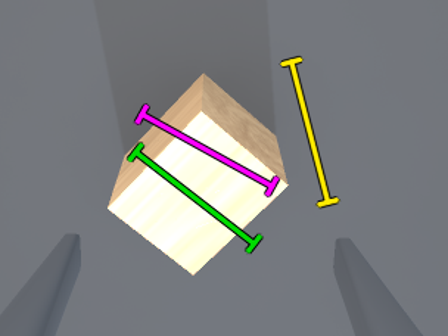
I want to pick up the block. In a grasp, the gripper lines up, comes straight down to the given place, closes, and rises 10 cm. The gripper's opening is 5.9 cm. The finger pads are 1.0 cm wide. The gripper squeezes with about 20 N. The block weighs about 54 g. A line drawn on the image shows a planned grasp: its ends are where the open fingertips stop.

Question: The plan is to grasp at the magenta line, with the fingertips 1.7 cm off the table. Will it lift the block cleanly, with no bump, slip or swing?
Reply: Yes.
